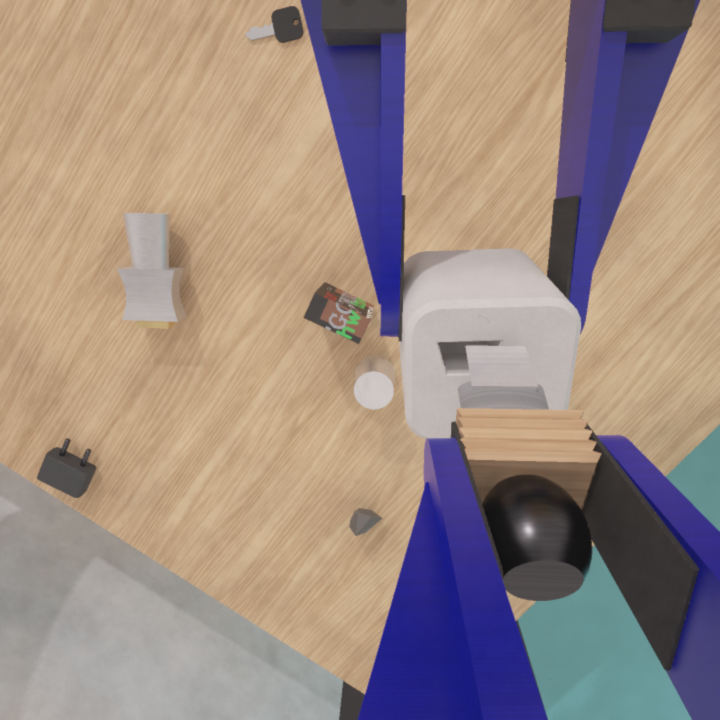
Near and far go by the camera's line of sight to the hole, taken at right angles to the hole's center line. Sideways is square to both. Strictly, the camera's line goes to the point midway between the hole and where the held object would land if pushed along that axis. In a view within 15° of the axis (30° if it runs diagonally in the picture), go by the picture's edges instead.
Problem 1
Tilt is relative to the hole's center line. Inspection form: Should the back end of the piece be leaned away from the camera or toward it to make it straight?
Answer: The back end should be leaned 8.4° toward the camera.

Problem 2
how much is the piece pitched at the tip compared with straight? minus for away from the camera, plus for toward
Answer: +8.4°

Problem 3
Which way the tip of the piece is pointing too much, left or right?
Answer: It points too much to the right.

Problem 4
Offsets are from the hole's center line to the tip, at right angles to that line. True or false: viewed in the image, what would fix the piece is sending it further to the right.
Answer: False
